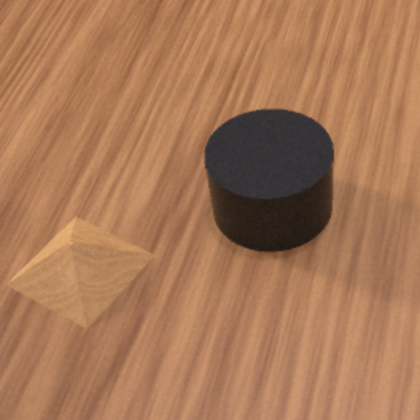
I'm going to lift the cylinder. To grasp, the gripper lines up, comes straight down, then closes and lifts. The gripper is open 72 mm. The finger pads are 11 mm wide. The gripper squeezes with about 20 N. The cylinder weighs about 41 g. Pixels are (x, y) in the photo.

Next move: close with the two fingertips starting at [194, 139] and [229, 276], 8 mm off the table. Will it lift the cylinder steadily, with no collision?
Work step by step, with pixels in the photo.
Way in: clear.
The fingers overlap it by 19 mm from their tips.
They meet a corner or a slope.
That's too steep for friction to hold.
Answer: No
